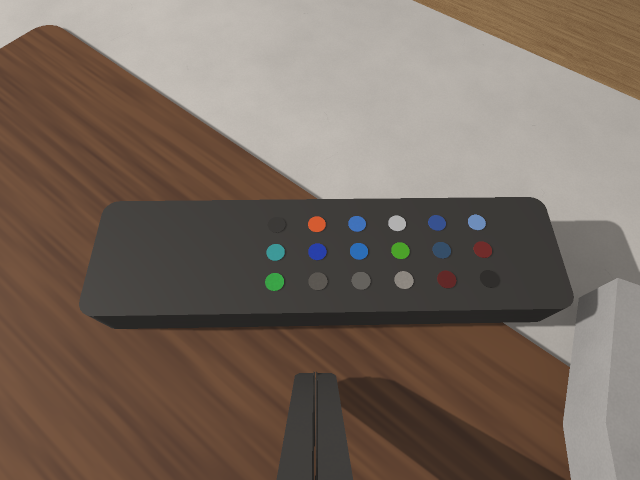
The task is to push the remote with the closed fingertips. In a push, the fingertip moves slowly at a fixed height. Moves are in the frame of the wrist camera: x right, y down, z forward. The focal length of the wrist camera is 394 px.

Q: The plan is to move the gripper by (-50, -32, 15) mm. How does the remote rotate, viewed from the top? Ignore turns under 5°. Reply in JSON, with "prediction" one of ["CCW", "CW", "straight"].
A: {"prediction": "CW"}

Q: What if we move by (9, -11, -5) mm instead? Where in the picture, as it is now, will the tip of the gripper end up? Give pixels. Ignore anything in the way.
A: (340, 353)

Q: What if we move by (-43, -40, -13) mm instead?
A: (183, 272)

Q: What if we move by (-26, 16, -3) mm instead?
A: (240, 429)

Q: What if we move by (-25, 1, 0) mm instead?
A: (246, 380)
